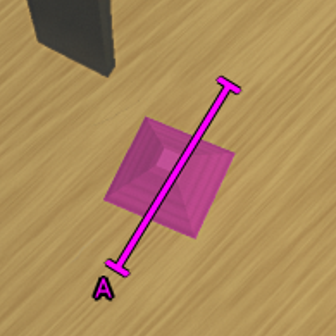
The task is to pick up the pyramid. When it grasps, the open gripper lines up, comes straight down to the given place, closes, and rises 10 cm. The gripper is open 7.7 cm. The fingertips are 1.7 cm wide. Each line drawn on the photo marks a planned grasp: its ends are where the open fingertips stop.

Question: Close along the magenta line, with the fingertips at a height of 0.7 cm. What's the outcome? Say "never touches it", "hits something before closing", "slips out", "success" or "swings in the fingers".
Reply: slips out
